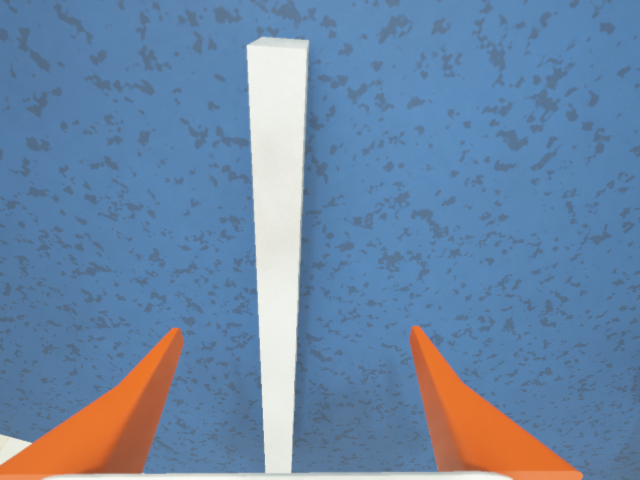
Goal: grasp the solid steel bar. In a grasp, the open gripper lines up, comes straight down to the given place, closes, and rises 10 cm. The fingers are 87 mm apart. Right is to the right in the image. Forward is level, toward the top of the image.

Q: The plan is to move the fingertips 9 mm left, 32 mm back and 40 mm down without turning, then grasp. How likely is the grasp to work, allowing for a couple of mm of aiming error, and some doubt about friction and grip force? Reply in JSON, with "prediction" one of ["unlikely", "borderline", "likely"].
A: {"prediction": "likely"}
